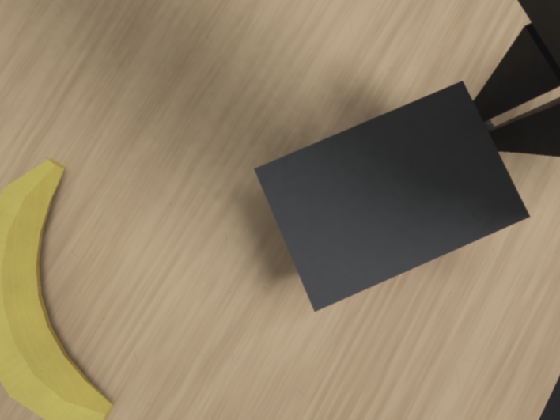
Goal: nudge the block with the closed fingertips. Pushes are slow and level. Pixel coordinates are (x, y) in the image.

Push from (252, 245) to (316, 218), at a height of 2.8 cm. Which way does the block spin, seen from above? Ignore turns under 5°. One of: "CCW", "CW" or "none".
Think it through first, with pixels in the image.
In the image, it goes mostly right.
The center of mass is at (363, 199). Projected to the push's height, it's at (356, 201).
The push's line passes through the center of mass.
Pushing right, through the center of mass, slides it with almost no turn.
Answer: none
